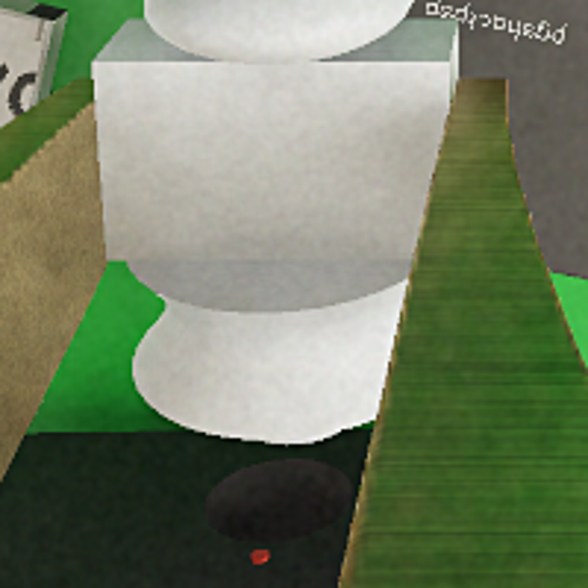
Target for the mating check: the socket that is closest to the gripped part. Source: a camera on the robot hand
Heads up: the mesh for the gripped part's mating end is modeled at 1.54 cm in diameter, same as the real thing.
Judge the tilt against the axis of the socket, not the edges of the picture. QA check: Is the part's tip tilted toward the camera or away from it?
The tip is tilted 4.5° away from the camera.
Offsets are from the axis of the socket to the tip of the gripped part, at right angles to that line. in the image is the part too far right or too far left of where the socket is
too far right
